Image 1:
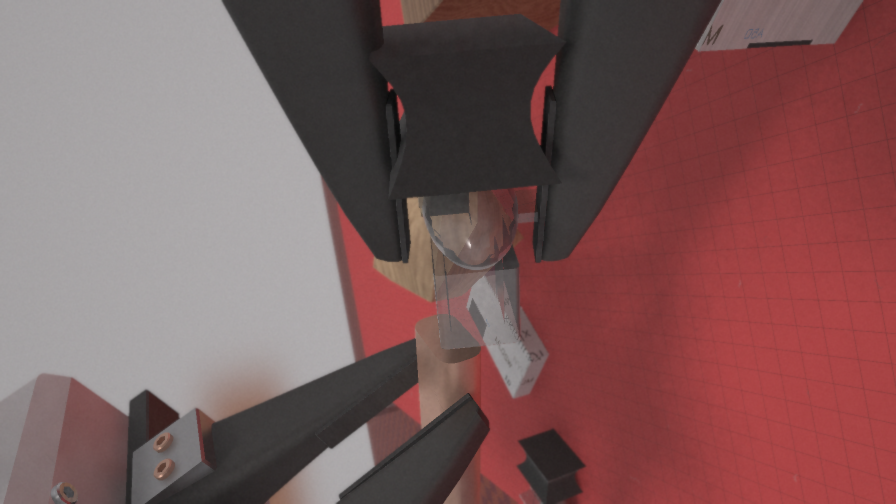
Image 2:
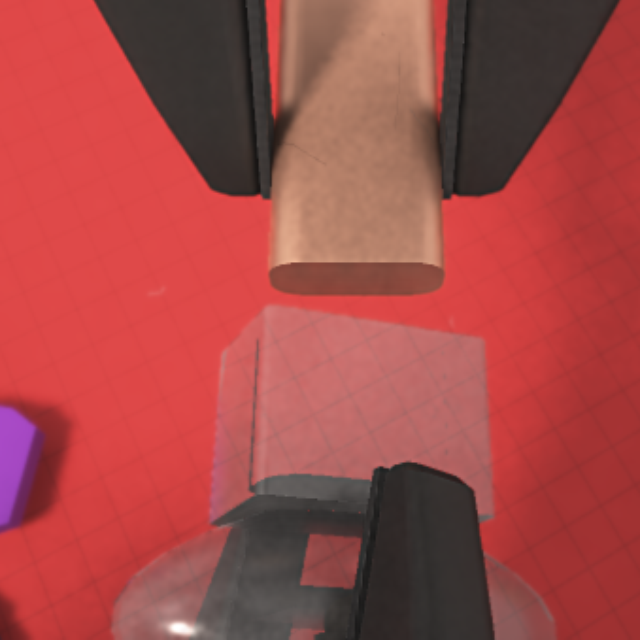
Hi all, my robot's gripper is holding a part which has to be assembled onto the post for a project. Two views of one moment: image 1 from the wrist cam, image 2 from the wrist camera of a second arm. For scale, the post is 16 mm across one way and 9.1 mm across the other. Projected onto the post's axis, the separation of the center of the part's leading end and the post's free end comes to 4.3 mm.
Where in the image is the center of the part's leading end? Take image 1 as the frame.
(474, 312)

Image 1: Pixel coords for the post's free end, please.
(447, 336)

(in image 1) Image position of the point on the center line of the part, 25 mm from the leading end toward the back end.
(467, 196)

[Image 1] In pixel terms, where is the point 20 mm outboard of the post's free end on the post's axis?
(444, 247)

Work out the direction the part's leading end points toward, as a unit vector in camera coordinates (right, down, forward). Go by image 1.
[0.08, 0.87, 0.49]

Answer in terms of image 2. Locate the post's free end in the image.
(356, 279)

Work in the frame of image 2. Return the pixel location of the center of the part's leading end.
(350, 344)

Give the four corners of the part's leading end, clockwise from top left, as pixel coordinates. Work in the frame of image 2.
(267, 300), (488, 336), (419, 380), (218, 352)

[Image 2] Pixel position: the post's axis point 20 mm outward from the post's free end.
(356, 510)

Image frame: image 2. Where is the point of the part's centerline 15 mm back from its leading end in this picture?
(349, 509)

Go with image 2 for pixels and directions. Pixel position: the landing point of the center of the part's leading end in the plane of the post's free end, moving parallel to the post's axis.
(350, 301)

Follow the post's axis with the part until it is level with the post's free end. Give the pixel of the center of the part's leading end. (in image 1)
(475, 329)

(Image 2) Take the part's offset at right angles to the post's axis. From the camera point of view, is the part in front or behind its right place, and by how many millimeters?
Behind, 6 mm

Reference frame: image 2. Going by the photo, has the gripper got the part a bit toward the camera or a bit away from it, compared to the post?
A bit away from the camera, 6 mm.

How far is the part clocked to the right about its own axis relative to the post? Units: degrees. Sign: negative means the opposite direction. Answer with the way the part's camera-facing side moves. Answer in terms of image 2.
23

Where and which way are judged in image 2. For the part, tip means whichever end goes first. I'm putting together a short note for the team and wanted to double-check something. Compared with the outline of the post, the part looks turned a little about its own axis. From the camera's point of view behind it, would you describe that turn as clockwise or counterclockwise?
Clockwise

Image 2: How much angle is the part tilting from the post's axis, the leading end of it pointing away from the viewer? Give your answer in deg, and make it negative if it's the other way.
3

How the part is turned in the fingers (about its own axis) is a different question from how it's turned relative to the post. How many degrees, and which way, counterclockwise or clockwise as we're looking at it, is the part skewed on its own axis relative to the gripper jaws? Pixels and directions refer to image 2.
6 degrees counterclockwise

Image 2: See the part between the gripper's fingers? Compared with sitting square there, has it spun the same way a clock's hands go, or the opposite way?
It has spun the opposite way to a clock's hands, by 6°.

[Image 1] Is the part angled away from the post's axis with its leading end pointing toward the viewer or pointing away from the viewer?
Away

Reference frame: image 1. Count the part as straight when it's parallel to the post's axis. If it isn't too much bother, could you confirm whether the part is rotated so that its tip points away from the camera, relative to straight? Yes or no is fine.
Yes
